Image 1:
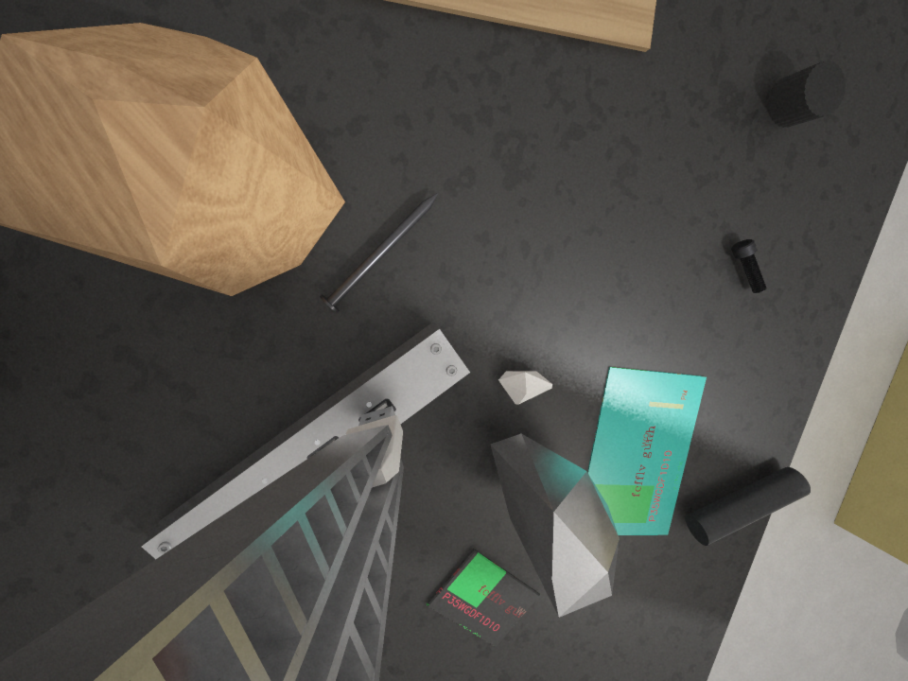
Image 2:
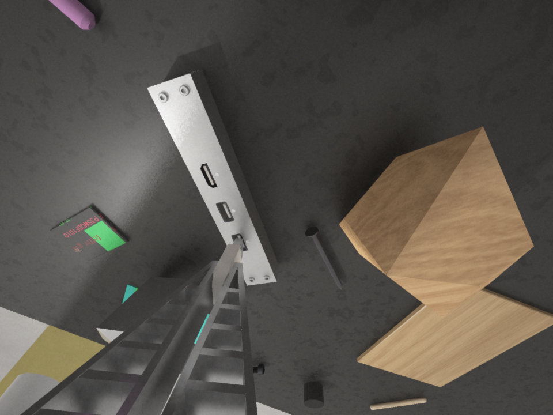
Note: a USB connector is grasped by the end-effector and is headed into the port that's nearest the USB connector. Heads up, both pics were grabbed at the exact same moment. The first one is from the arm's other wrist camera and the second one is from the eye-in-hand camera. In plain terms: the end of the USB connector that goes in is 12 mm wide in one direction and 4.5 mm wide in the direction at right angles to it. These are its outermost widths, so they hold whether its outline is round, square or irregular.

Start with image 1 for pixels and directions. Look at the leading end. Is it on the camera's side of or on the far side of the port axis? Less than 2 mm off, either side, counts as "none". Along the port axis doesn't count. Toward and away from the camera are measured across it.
none

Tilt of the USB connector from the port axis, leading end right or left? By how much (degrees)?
right, 9.6 deg

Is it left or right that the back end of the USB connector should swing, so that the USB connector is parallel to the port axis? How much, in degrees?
right, 9.6 deg

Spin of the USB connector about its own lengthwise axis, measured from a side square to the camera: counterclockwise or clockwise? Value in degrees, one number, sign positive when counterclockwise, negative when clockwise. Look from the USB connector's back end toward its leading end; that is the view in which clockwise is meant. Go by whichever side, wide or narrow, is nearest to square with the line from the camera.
31.0

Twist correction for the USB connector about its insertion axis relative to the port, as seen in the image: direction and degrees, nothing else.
counterclockwise 17.5°

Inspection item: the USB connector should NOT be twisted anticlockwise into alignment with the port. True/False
False

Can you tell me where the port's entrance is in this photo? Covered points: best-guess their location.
(377, 414)

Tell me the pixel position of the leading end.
(378, 415)

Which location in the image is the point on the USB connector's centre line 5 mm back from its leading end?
(377, 421)

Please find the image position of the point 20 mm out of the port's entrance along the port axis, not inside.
(380, 435)

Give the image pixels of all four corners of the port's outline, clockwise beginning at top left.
(360, 419), (386, 399), (394, 409), (368, 429)

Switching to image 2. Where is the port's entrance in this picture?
(239, 242)

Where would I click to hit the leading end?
(239, 246)

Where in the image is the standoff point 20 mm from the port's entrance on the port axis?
(232, 266)

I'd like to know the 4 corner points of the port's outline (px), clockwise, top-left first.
(232, 235), (239, 234), (246, 249), (239, 250)

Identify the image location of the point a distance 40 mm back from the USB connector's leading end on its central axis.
(219, 291)

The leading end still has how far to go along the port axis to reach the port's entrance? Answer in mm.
2.7 mm

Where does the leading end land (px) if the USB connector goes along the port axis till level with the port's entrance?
(240, 243)

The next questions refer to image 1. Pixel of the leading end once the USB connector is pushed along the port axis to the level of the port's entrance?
(378, 413)
